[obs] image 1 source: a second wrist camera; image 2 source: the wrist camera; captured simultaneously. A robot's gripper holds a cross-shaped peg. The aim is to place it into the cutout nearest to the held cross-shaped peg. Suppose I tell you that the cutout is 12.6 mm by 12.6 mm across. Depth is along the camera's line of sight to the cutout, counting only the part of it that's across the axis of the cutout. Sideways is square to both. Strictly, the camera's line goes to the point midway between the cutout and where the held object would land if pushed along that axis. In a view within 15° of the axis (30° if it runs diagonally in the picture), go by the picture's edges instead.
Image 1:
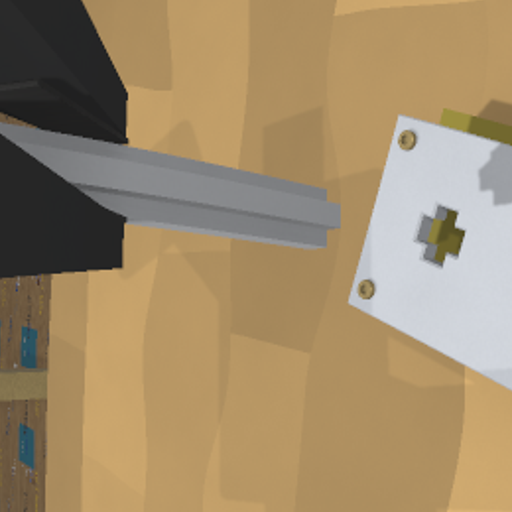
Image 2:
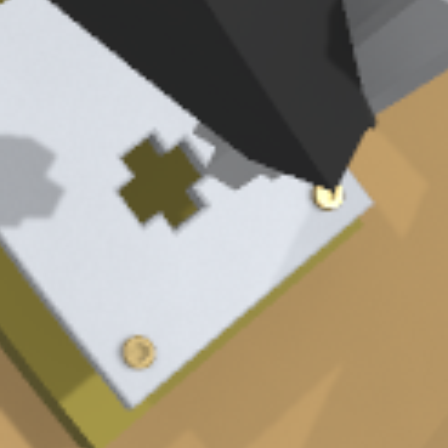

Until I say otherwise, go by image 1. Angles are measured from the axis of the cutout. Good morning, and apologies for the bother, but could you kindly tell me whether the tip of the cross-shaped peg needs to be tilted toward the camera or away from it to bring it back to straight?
Toward

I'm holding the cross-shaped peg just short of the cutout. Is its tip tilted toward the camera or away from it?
Away from the camera.

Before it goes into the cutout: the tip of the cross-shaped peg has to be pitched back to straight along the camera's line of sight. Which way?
Toward the lens

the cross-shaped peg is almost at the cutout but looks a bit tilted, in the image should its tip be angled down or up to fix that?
its tip should be angled up.

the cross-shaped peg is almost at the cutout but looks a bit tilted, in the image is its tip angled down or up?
its tip is angled down.

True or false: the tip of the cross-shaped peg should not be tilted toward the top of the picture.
False

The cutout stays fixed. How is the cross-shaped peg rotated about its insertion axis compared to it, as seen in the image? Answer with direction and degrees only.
counterclockwise 23 degrees

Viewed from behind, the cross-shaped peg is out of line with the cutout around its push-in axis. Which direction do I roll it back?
Clockwise

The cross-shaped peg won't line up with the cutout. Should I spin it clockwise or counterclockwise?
Spin it 23° clockwise.
